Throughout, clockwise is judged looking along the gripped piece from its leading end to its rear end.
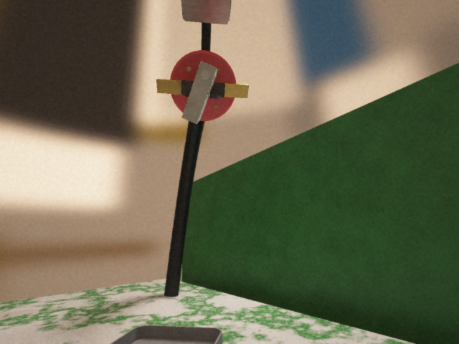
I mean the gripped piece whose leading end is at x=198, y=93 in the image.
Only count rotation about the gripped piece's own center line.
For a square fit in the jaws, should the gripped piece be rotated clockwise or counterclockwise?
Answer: Counterclockwise
